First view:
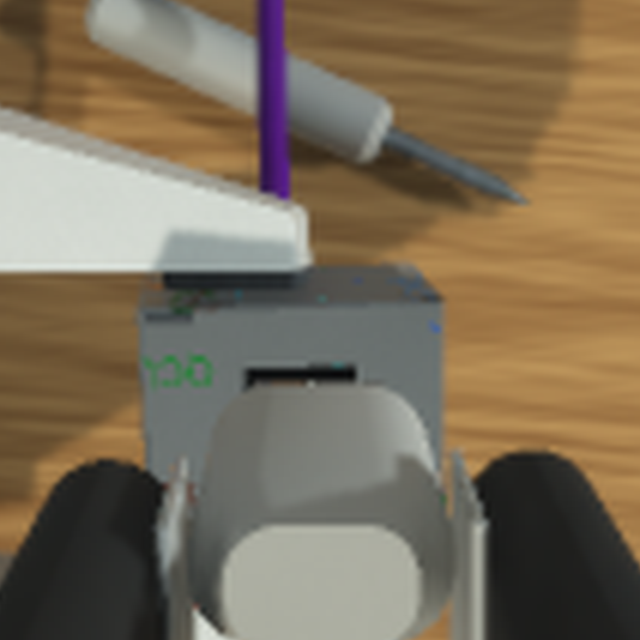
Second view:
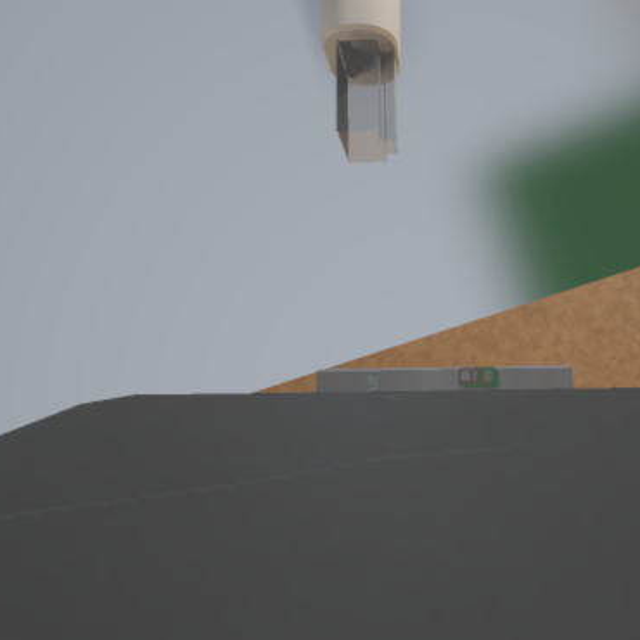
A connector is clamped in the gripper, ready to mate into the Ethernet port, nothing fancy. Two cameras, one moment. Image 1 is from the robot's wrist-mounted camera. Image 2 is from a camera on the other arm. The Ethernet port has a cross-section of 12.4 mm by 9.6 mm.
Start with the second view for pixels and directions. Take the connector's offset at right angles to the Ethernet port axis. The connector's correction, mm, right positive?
6.2 mm
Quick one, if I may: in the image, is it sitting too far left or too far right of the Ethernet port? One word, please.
left
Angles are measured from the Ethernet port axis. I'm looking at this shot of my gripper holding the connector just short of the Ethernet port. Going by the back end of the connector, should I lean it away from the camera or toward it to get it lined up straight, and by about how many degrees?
Away from the camera, 3°
